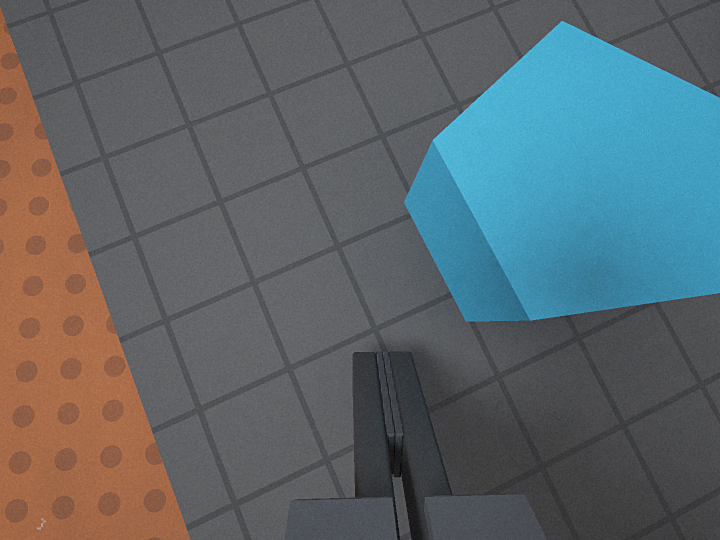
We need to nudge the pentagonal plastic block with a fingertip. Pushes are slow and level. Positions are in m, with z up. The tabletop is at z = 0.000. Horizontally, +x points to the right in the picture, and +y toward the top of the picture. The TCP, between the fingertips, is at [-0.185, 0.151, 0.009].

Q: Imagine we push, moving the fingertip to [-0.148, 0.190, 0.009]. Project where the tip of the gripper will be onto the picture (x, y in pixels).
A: [495, 243]

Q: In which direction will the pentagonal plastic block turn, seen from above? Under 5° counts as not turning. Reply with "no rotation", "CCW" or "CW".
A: no rotation
